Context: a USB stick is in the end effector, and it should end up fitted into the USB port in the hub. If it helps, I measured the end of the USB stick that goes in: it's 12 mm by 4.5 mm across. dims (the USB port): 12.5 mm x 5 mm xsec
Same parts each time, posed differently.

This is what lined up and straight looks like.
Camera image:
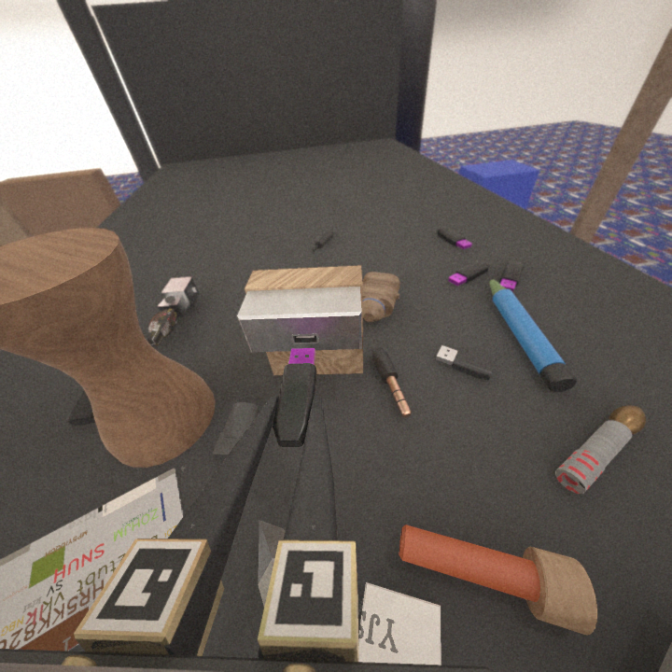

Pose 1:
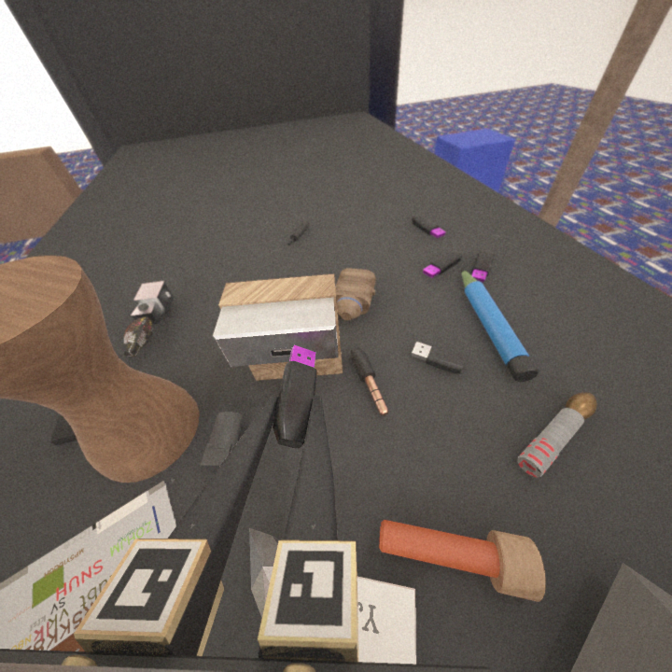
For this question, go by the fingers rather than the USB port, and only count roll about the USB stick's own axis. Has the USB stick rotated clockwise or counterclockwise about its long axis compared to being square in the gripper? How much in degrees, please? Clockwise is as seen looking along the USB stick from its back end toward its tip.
30° clockwise
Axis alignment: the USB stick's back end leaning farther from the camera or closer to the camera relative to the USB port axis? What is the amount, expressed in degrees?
4° closer
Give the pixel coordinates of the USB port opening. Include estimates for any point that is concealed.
(282, 352)
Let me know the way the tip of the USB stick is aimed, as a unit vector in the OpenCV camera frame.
[0.02, -0.68, 0.73]
